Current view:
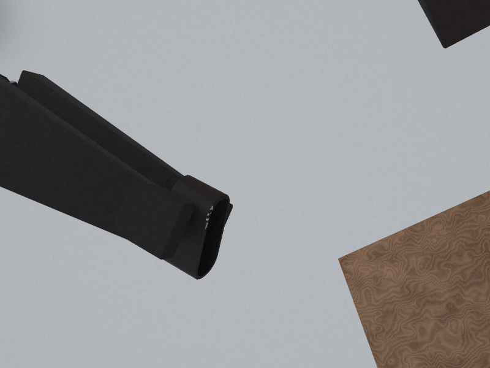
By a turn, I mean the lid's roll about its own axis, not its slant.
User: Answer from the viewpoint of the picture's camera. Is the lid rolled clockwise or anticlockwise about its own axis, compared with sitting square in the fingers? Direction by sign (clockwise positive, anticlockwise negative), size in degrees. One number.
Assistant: -24
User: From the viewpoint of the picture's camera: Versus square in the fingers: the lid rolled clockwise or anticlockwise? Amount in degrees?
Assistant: 24 degrees anticlockwise
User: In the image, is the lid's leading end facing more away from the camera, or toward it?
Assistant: toward
